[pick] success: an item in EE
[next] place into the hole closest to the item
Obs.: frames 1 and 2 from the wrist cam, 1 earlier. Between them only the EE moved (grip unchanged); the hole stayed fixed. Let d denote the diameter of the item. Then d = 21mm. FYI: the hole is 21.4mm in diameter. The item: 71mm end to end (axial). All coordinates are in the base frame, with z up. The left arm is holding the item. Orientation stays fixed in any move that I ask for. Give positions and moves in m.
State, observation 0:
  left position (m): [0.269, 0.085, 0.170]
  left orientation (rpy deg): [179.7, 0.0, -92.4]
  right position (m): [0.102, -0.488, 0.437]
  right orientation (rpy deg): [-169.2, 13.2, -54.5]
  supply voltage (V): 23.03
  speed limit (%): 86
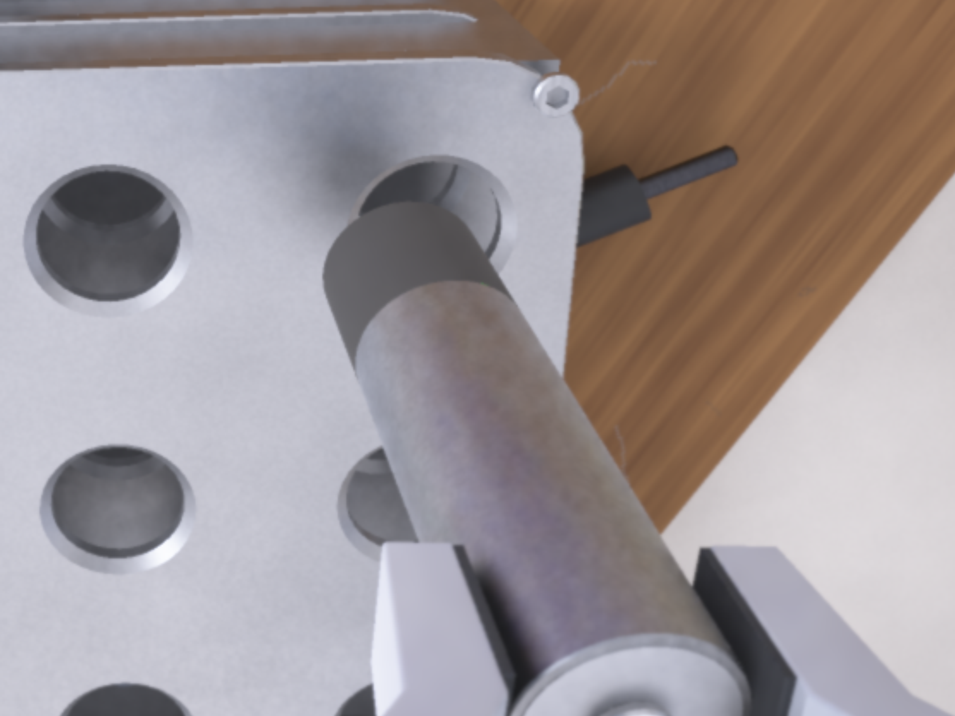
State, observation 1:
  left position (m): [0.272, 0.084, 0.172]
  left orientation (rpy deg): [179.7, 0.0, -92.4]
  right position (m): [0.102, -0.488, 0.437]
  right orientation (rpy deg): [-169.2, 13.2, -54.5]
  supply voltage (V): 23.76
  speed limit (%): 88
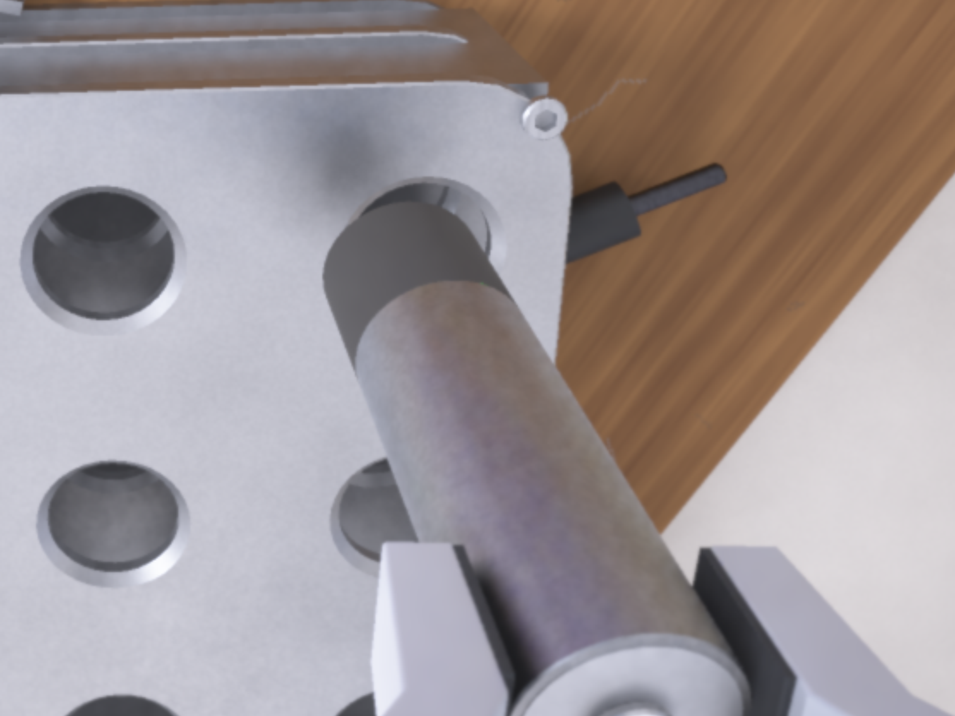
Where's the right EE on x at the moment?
0.102
